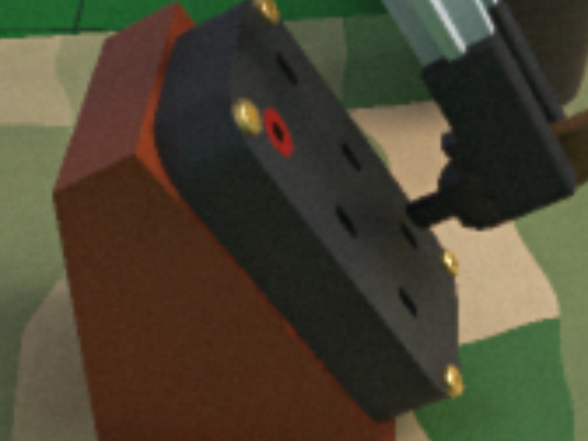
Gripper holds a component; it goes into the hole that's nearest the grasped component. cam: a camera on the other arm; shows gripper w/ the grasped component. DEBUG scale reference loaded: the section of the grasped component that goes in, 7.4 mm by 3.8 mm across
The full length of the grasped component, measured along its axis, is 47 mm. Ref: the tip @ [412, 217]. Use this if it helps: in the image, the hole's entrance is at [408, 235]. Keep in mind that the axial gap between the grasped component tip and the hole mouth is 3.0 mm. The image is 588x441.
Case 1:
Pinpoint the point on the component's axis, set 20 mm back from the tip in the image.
[493, 184]
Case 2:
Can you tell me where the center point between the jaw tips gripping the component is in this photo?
[541, 176]
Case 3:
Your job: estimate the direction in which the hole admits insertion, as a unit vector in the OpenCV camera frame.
[-0.86, 0.37, 0.36]
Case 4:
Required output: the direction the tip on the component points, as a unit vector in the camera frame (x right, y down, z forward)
[-0.82, 0.35, 0.45]
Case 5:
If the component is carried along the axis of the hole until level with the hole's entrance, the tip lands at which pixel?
[400, 222]
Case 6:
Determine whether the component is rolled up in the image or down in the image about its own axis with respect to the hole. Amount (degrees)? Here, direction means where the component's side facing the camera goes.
Unclear from this view: probably between 24 degrees up and 25 degrees down. I'd look again from closer, or from another side.
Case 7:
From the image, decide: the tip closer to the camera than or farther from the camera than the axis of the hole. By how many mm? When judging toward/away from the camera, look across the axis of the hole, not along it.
Can't tell exactly from this view: somewhere between 10 mm closer and 1 mm farther. I'd look again from closer, or from another side.
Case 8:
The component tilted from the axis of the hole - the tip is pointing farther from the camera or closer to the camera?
Farther
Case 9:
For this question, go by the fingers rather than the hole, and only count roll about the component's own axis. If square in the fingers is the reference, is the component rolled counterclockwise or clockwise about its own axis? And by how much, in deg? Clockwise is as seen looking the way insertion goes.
Unclear from this view: probably between 27 degrees clockwise and 21 degrees counterclockwise. A closer look or another angle would help.
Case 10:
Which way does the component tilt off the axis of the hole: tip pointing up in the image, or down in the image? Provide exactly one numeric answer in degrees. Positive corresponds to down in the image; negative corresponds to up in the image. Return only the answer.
-1
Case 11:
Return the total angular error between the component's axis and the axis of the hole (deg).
5
